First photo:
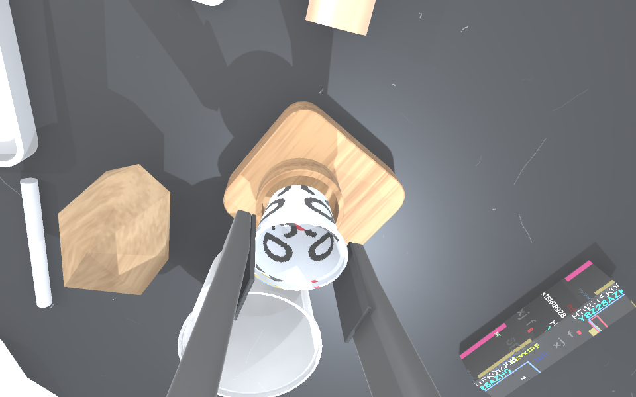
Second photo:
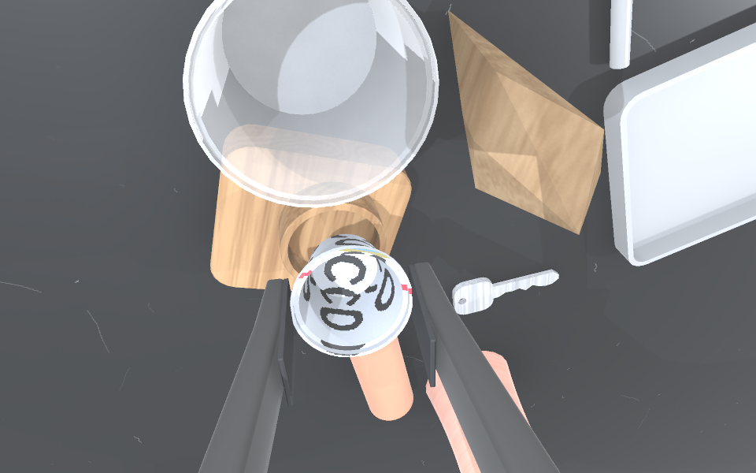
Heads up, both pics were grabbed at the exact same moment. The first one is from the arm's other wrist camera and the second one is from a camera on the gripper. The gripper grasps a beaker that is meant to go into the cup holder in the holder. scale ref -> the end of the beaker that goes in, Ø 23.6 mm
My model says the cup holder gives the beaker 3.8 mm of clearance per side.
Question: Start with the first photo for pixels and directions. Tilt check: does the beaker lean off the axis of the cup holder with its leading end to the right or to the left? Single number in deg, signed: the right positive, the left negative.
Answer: +5
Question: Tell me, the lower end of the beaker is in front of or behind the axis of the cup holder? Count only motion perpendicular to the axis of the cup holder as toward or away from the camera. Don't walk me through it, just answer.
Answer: in front
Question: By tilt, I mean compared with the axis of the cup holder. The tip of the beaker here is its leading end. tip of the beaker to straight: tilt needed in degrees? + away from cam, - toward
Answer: +15°
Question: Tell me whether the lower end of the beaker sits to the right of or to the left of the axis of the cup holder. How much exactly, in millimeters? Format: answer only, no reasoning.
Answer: 0.5 mm left
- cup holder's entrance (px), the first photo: (300, 211)
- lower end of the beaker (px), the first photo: (298, 208)
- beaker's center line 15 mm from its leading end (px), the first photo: (297, 236)
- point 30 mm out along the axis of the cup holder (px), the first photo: (303, 251)
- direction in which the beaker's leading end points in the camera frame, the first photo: [0.00, -0.64, 0.77]
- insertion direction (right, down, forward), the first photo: [-0.08, -0.42, 0.90]
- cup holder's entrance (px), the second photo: (334, 248)
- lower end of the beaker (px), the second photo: (344, 267)
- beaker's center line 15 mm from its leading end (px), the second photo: (349, 288)
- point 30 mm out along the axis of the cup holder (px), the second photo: (348, 312)
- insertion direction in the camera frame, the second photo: [-0.20, -0.59, 0.78]
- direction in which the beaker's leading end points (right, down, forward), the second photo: [-0.15, -0.37, 0.92]
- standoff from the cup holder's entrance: 5.9 mm
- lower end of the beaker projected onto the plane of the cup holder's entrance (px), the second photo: (342, 255)
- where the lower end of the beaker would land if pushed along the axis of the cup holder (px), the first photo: (298, 202)
